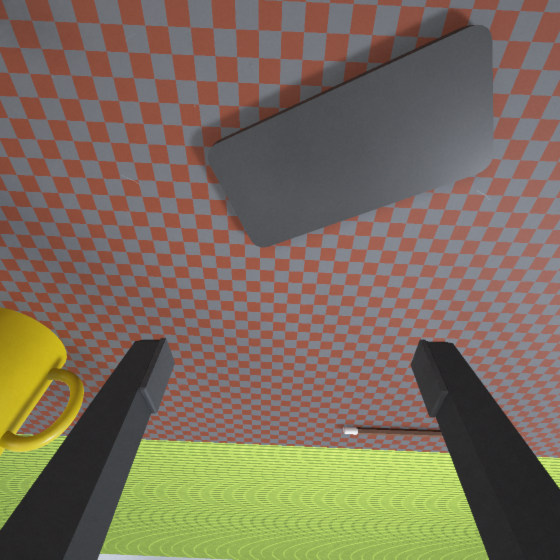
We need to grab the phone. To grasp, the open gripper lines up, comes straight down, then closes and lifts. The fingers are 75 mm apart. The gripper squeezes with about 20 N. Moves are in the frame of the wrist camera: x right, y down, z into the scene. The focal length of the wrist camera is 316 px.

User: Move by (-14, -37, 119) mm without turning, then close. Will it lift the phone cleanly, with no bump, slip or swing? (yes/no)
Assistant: no

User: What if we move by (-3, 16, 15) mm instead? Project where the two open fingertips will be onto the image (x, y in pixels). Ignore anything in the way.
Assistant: (178, 386) and (389, 389)

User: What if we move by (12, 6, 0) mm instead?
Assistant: (210, 368) and (454, 371)
